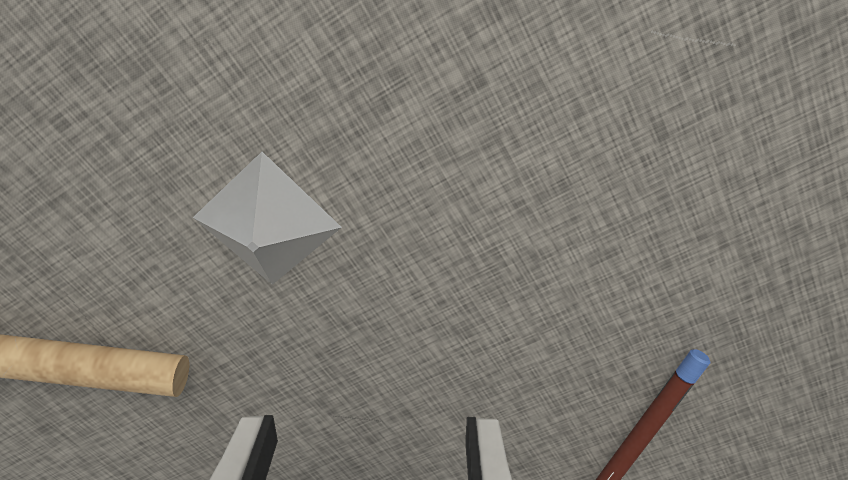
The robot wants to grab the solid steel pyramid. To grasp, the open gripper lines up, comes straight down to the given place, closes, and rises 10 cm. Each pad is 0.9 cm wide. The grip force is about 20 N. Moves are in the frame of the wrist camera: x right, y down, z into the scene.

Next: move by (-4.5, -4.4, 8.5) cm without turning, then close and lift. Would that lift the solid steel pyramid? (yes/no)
no
